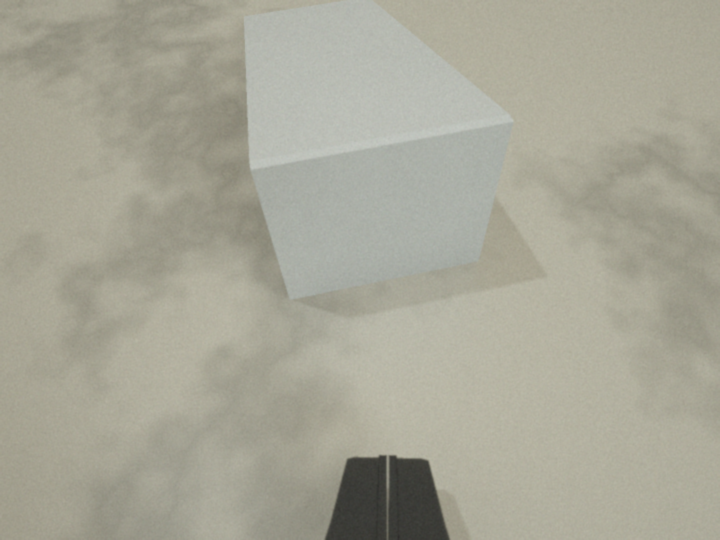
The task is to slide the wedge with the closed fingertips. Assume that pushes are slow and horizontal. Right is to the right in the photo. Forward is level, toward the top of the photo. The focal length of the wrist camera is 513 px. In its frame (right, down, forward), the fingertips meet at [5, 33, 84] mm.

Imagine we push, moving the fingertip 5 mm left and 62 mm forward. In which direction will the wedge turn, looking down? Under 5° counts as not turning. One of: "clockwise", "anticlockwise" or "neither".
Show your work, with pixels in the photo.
The push goes from [387, 472] to [356, 192].
In the photo, it goes mostly up.
The center of mass is at [346, 116]. Projected to the push's height, it's at [347, 125].
The push's line passes through the center of mass.
Pushing up, through the center of mass, slides it with almost no turn.
Answer: neither
